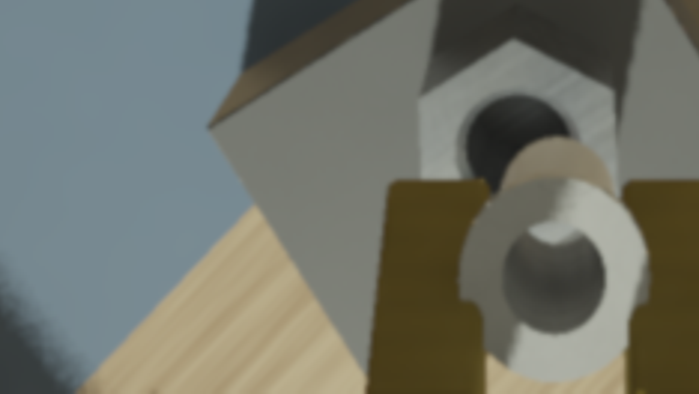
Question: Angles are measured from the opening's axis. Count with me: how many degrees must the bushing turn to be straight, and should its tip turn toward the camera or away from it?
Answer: 12 degrees, toward the camera.
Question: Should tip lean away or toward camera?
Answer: toward
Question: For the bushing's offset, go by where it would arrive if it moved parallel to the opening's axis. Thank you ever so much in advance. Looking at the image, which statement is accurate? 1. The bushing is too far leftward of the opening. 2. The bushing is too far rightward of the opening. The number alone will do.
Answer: 2
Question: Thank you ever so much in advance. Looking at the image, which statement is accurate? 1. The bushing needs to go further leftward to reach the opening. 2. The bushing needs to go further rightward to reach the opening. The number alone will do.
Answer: 1
